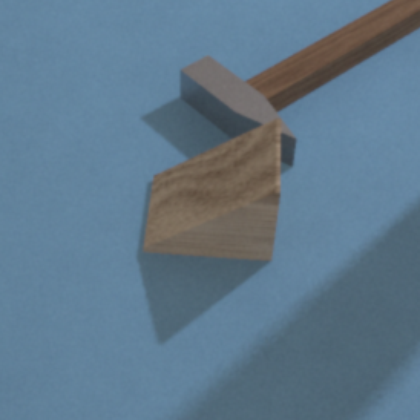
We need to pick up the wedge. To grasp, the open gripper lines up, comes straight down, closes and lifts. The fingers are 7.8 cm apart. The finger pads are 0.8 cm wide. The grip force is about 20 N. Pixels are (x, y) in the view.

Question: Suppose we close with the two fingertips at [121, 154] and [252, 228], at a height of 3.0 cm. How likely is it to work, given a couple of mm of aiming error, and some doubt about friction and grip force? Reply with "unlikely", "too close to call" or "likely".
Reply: unlikely
